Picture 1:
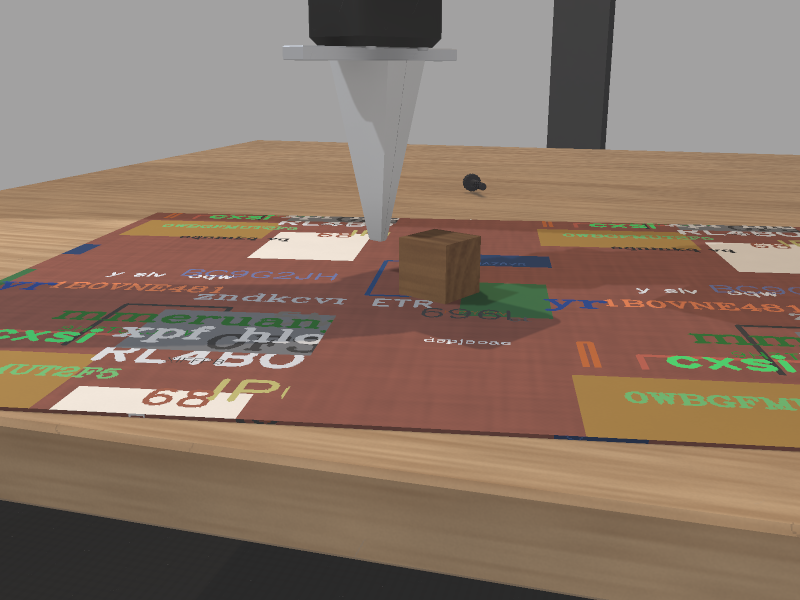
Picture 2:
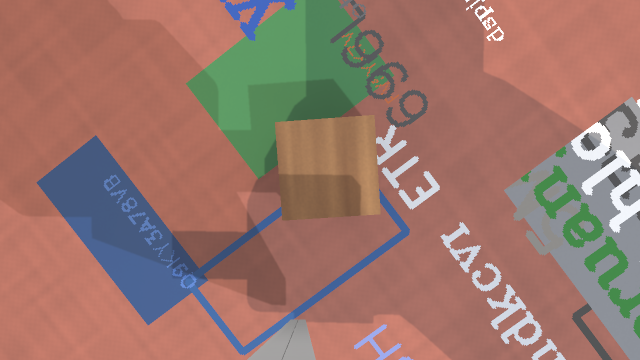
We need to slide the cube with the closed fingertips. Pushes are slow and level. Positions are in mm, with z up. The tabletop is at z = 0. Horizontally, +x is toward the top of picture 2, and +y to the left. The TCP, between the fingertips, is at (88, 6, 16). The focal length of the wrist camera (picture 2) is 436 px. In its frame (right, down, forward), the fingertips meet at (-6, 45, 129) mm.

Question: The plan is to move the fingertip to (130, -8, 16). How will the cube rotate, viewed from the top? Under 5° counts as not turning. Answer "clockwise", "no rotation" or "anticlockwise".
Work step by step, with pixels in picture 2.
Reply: The push goes from (298, 332) to (345, 190).
In picture 2, it goes mostly up.
The center of mass is at (328, 166).
The push's line passes right of the center of mass.
Pushing up, right of the center of mass, turns it counterclockwise.
Answer: anticlockwise

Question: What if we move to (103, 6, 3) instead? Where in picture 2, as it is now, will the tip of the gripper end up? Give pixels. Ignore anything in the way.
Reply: (301, 269)
